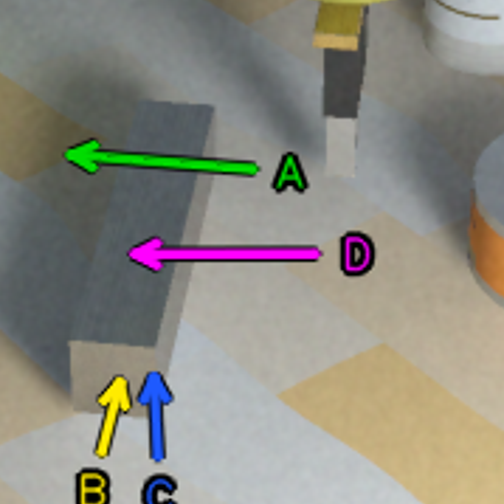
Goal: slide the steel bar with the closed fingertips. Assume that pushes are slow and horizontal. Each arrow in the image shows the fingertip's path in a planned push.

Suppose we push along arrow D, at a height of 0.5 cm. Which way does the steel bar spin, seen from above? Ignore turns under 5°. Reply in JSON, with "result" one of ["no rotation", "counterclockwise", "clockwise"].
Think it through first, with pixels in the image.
The push goes from [315, 253] to [134, 254].
In the image, it goes mostly left.
The center of mass is at [147, 250]. Projected to the push's height, it's at [147, 274].
The push's line passes above the center of mass.
Pushing left, above the center of mass, turns it counterclockwise.
Answer: {"result": "counterclockwise"}
